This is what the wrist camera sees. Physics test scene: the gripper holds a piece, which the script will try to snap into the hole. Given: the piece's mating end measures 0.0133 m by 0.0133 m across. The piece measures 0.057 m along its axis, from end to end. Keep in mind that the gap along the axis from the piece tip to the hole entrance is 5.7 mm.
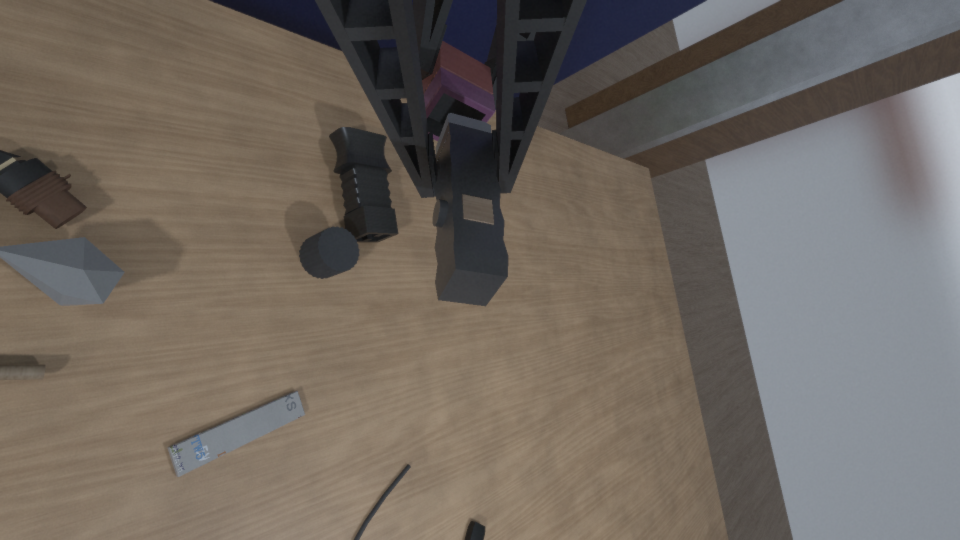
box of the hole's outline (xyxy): [420, 93, 486, 147]
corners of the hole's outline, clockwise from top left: (443, 93), (486, 114), (460, 147), (420, 128)
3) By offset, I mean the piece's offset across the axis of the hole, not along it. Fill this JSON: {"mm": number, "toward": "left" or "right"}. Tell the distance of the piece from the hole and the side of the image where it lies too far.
{"mm": 2.7, "toward": "right"}
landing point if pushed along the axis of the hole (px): (461, 119)
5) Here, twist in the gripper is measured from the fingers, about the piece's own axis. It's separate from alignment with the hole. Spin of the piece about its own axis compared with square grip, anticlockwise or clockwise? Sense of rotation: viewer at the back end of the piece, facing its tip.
clockwise
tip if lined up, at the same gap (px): (453, 133)
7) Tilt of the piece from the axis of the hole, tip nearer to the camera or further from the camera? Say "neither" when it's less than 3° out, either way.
neither
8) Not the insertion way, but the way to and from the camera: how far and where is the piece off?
0.8 mm too close to the camera
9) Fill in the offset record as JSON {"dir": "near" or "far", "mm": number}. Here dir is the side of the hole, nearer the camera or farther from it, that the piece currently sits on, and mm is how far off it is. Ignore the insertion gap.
{"dir": "near", "mm": 0.8}
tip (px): (462, 131)
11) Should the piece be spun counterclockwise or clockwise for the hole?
Clockwise
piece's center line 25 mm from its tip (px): (465, 191)
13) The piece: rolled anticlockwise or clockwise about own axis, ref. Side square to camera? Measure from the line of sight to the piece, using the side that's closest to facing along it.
clockwise
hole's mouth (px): (452, 121)
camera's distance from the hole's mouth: 15.7 cm
